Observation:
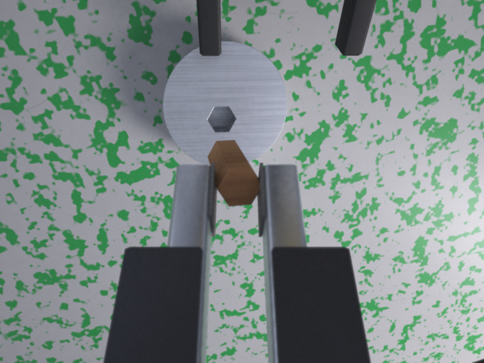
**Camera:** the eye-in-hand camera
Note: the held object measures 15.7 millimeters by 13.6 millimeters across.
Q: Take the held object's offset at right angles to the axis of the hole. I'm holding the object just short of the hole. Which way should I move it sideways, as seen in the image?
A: Right.

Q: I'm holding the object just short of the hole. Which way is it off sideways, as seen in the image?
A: Left.

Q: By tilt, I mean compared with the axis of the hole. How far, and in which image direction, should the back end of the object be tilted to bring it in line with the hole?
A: 2° to the left

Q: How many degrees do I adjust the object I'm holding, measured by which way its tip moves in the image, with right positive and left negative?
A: 2°
